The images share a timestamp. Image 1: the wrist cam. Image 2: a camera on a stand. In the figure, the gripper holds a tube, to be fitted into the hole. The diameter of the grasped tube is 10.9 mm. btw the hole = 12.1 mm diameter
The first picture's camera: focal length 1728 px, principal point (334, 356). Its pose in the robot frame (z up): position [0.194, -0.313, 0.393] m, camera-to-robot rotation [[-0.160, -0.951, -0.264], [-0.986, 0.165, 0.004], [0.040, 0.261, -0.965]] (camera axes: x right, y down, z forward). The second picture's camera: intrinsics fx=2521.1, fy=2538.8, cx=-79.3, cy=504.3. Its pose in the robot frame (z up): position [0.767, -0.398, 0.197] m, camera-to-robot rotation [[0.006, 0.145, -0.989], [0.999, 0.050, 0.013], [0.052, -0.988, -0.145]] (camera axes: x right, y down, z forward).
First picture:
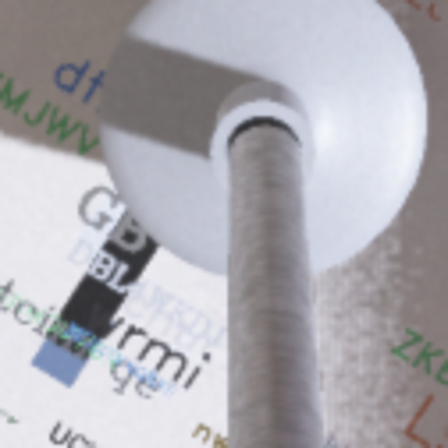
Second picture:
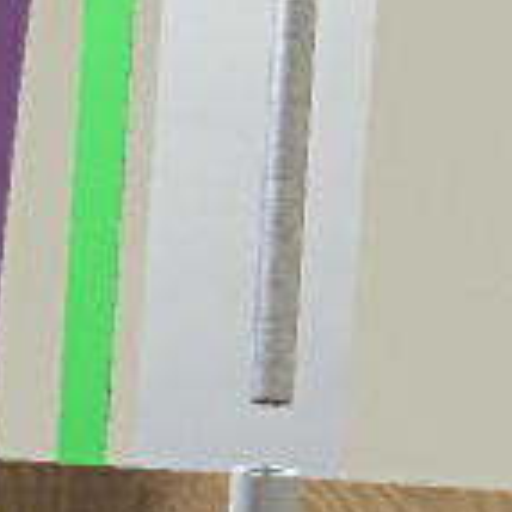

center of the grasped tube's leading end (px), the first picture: (265, 159)
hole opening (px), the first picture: (263, 153)
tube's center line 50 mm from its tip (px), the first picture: (272, 330)
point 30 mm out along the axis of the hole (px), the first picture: (263, 184)
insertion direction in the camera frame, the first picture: [-0.04, -0.26, 0.96]
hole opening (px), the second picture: (266, 470)
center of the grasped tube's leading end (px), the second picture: (270, 402)
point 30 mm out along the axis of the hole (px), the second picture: (275, 347)
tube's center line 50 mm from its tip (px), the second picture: (282, 201)
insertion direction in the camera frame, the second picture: [-0.05, 0.99, 0.14]
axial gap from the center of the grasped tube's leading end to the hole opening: 17 mm
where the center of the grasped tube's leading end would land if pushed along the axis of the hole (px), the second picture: (265, 471)
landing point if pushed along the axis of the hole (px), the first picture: (265, 143)
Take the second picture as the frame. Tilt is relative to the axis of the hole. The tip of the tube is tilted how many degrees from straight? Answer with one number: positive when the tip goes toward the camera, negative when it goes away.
+17°
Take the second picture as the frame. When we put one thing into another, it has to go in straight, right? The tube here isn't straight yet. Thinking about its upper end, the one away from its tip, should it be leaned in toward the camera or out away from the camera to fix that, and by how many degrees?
In toward the camera, 17 degrees.
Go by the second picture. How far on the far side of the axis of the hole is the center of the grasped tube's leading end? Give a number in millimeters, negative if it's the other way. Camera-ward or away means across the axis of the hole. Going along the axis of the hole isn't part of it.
-2
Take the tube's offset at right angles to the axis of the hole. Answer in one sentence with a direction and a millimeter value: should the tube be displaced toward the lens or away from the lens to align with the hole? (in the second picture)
It should be displaced 2 mm away from the lens.
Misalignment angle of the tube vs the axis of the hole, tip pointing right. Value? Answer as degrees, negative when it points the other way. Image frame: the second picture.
1
